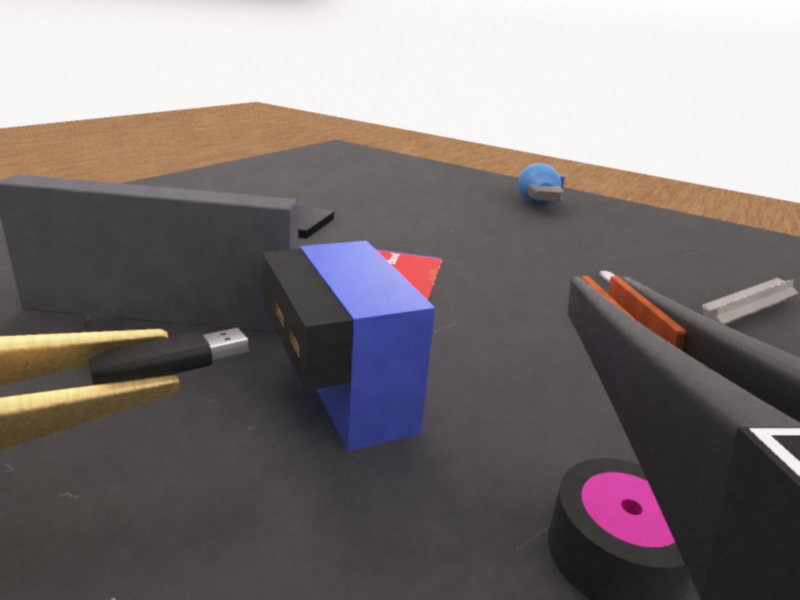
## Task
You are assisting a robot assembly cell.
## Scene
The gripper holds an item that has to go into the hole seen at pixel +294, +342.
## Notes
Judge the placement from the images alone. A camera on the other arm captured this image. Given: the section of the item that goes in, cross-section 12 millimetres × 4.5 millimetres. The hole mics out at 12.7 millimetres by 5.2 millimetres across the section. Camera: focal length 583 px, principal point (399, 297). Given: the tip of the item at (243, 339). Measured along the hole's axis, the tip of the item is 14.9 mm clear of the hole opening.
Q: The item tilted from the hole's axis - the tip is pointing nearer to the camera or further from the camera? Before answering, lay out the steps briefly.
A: If it were straight, the item would be seen about 82° from end-on
It's seen about 77° from end-on
Its back end leans 82 - 77 = 5° nearer to the camera, so its tip points further from the camera
So: Further
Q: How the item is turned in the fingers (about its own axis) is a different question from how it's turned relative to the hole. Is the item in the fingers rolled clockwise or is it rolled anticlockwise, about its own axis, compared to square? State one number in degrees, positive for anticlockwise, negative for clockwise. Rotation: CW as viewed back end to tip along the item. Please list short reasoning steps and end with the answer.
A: Across its tip, its midline runs from (242, 332) to (244, 345)
Square in the fingers, that would run from (243, 334) to (243, 343)
So it's rolled about 26° anticlockwise
So: 26
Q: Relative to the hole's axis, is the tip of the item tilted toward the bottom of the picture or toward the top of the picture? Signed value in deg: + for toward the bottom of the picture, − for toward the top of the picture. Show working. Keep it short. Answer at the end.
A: Tip at (243, 339)
30 mm back along its center line: (145, 361)
If it were straight, that would be at (143, 353)
The difference has a component of 7.7 px toward the bottom of the picture
At about 3.3 px/mm, that's 7.7 / 3.3 = 2.3 mm
Its back end leans asin(2.3 / 30) = 4° that way, so its tip points toward the top of the picture
So: -4
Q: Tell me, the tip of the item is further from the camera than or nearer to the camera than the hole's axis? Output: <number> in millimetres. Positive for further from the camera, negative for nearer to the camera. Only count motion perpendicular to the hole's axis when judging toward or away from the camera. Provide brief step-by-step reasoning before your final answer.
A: Tip at (243, 339), hole at (294, 342)
Gap along the axis ≈ 14.9 mm
Pushed straight in, it lands at (288, 332)
Its miss has a component of 4.5 px further from the camera
Scale that way ≈ 0.65 px/mm
Offset = 4.5 / 0.65 = 6.9 mm
So: 6.9
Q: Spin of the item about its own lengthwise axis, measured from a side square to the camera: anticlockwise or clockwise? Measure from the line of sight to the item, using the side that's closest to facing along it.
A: Clockwise
